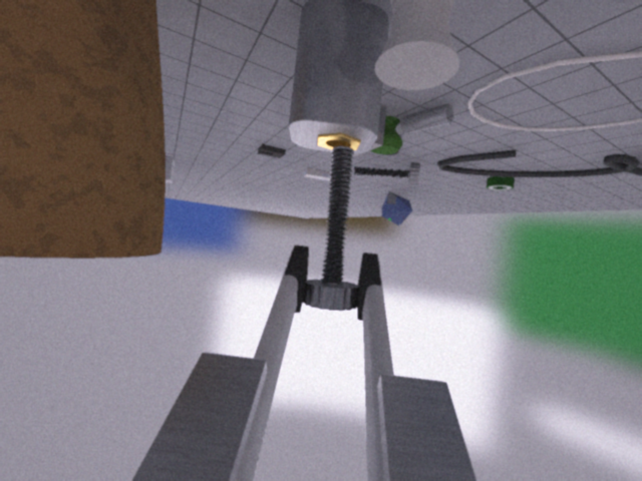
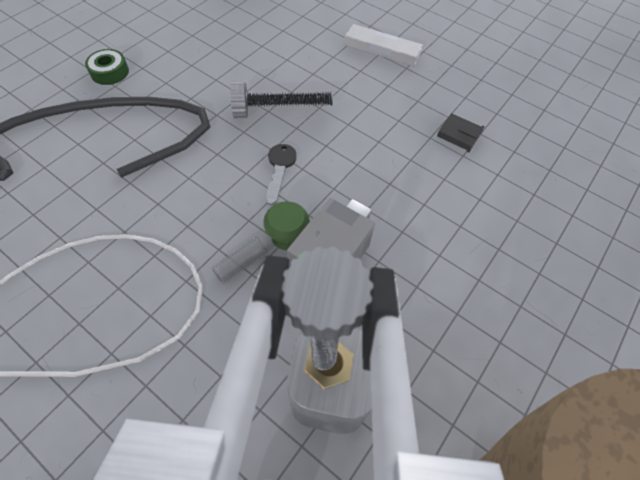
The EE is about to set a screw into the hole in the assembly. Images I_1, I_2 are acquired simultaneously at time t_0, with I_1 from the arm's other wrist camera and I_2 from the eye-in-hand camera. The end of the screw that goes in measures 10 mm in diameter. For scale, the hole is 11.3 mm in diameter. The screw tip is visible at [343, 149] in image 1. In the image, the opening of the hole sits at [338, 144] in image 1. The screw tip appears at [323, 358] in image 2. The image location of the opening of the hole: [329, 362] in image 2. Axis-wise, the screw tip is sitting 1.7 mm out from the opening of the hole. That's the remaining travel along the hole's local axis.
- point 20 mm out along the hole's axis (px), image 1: [333, 189]
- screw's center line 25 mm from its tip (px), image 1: [338, 206]
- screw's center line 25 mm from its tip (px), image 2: [324, 337]
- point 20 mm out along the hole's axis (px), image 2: [332, 346]
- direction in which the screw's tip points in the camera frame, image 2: [-0.01, 0.51, 0.86]
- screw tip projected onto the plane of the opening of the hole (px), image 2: [323, 359]
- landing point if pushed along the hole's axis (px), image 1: [343, 145]

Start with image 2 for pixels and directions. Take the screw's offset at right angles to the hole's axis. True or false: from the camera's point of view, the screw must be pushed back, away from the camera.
False

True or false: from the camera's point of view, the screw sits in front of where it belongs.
False

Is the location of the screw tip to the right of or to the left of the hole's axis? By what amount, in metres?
0.0024 m left

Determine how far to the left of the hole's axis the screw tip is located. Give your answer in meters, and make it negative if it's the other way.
+0.0024

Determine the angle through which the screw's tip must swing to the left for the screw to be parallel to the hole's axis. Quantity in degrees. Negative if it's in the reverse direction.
+1

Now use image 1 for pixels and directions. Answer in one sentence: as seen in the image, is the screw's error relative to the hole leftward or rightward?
Its error is rightward.

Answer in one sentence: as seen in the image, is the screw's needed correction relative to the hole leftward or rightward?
Its needed correction is leftward.
